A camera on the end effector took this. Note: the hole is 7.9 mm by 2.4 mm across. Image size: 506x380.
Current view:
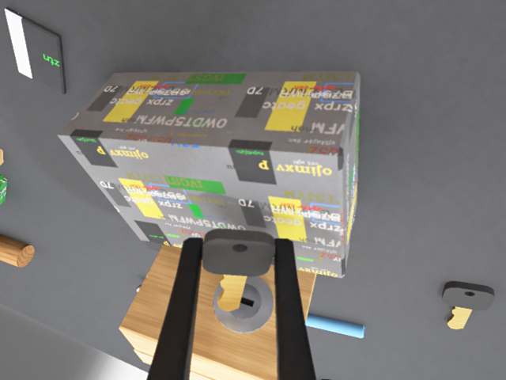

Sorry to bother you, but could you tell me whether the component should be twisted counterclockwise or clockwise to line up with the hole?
Clockwise

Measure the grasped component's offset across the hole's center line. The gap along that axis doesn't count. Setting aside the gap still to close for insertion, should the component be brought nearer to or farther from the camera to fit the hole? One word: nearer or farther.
farther

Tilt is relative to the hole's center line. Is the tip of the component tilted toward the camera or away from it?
toward

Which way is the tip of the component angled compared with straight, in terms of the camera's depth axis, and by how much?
Toward the camera, 5°

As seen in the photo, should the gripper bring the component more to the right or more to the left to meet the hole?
It should bring it more to the right.

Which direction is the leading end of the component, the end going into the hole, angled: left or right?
left

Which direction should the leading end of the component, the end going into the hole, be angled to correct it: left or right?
right

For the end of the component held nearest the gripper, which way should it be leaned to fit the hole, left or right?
left
